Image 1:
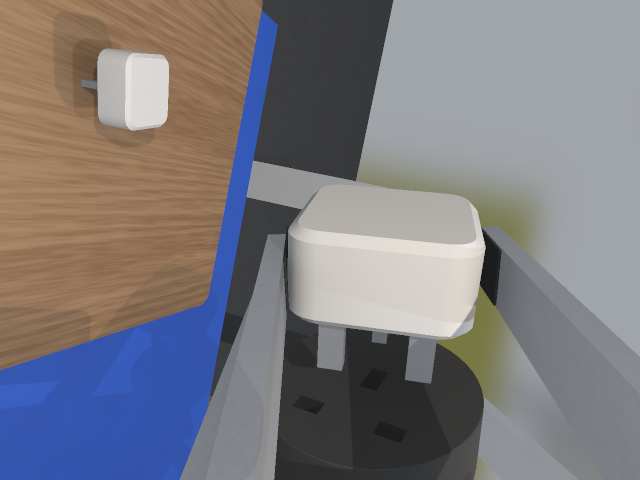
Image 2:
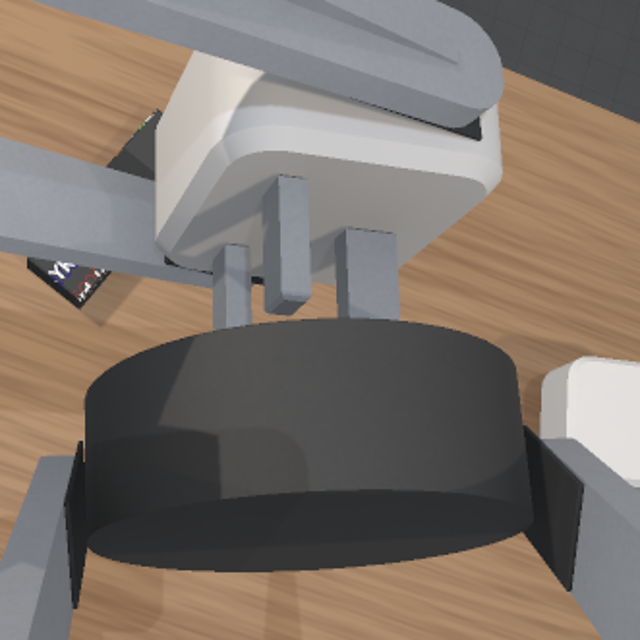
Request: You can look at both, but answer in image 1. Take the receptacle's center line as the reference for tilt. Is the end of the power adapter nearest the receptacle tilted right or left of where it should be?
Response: left

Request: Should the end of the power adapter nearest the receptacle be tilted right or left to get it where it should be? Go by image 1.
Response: right

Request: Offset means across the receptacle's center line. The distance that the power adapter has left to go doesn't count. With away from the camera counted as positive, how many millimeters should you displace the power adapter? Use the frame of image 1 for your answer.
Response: -8.1 mm

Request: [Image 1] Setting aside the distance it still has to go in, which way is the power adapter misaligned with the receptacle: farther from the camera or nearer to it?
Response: Farther

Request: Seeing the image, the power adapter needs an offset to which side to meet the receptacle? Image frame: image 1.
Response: The left

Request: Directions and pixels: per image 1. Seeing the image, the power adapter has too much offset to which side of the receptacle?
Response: The right

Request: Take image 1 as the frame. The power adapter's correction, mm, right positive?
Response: -3.4 mm

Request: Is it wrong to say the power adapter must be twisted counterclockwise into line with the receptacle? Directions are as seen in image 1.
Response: Yes

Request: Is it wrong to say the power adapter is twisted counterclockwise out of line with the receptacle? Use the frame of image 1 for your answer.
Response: No
